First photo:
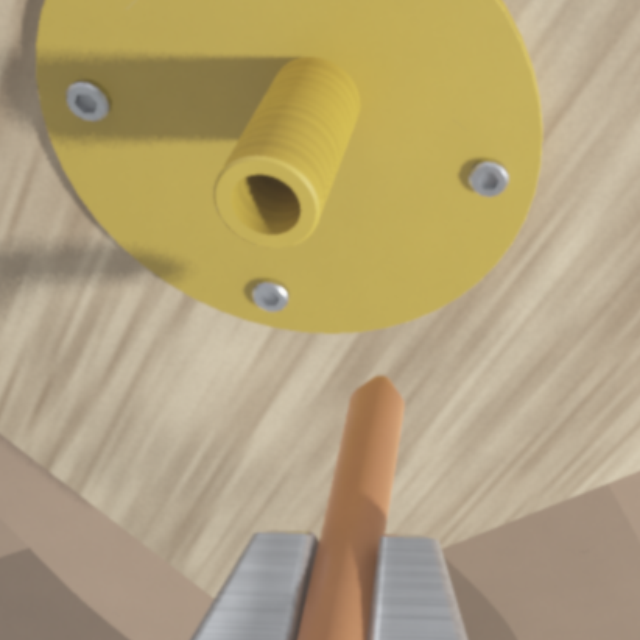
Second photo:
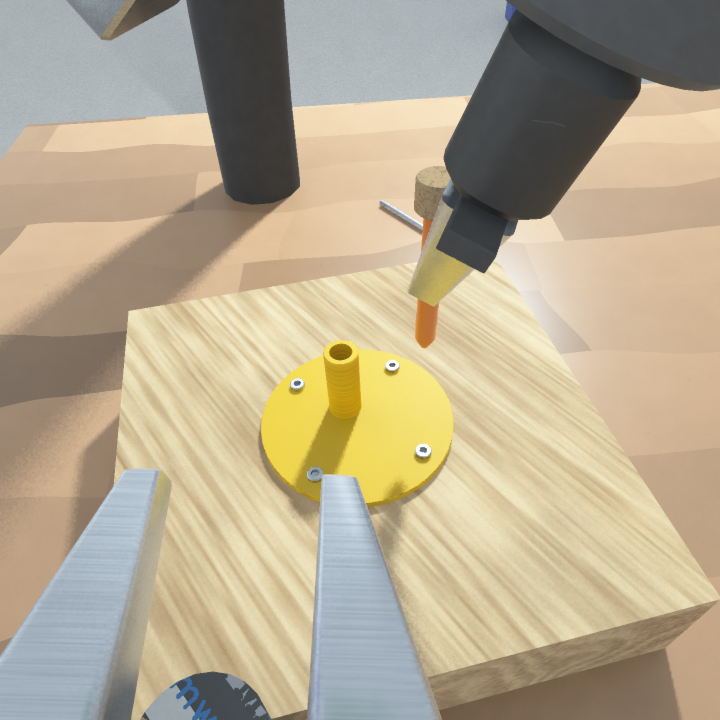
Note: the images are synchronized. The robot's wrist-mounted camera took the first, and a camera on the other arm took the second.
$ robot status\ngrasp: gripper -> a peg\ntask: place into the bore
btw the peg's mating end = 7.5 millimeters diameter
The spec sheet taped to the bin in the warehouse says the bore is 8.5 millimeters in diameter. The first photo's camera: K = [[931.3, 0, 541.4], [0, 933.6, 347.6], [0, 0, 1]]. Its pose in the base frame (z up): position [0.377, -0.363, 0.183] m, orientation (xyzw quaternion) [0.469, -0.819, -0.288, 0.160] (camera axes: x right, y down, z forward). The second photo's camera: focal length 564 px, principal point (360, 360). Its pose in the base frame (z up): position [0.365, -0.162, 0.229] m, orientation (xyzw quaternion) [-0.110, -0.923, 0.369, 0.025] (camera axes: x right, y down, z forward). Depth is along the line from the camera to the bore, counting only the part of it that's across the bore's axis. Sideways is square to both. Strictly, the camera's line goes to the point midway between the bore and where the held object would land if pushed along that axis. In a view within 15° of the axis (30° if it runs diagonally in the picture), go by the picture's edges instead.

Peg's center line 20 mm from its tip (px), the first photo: (361, 488)
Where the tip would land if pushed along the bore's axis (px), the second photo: (424, 345)
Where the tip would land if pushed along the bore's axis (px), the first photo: (381, 381)
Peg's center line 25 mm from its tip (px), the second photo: (429, 291)
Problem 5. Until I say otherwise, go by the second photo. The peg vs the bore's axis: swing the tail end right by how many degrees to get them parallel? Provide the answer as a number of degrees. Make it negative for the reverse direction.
-1.2
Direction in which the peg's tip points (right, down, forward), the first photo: [-0.01, -0.63, 0.77]
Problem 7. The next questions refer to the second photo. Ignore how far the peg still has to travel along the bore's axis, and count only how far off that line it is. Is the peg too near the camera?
No
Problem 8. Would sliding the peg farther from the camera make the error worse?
Yes
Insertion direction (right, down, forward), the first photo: [0.01, -0.62, 0.78]
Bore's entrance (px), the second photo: (340, 351)
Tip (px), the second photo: (424, 345)
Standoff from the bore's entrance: 0.2 mm
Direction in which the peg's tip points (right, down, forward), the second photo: [0.02, 0.70, 0.72]
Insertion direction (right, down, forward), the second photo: [0.04, 0.69, 0.73]
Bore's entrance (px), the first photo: (266, 205)
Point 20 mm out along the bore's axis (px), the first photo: (220, 300)
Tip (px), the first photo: (381, 382)
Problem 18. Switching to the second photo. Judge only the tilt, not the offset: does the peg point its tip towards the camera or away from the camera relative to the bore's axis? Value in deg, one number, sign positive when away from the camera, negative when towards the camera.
-0.8
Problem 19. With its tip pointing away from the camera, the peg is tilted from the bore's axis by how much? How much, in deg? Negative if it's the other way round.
-0.8
